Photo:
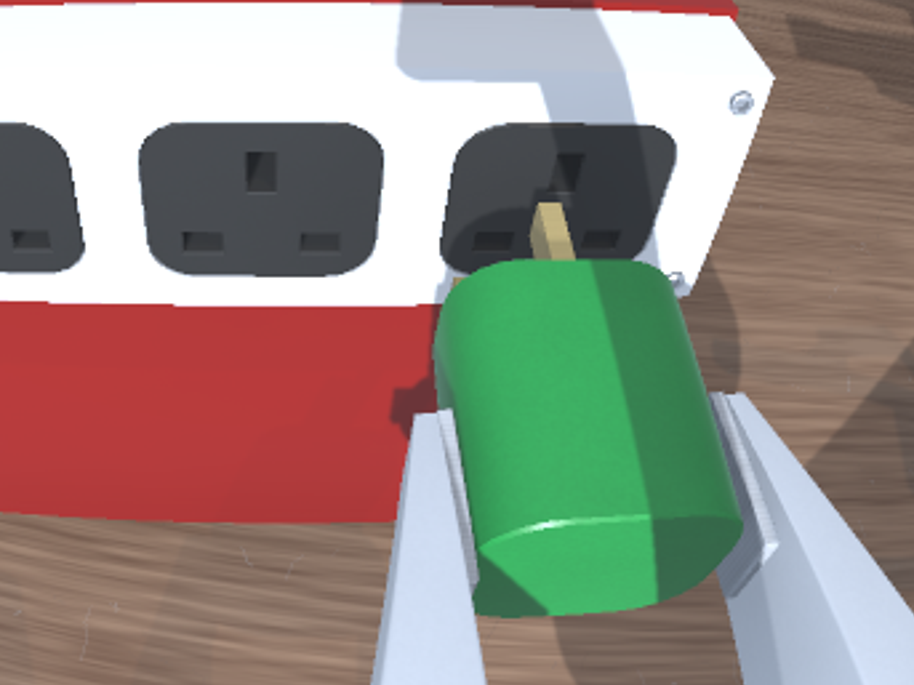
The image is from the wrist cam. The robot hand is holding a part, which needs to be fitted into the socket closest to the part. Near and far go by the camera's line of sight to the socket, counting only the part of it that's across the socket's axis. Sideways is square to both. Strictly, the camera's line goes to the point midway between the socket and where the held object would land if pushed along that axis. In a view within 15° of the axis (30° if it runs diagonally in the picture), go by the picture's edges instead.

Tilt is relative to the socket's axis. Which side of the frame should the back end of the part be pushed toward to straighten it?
Right
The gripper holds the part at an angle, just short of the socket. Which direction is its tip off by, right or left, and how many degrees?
Right, 3 degrees
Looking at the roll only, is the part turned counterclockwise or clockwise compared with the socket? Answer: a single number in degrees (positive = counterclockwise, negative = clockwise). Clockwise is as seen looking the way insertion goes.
0
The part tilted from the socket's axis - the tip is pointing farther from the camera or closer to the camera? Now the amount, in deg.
closer, 1°
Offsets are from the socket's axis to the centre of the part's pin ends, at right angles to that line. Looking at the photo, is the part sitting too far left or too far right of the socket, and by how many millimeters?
Too far left, 6.3 mm
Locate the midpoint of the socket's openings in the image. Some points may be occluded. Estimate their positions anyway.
(558,205)
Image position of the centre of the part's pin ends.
(535,247)
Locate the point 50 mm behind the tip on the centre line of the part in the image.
(585,494)
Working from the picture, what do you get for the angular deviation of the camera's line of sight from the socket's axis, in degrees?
45°
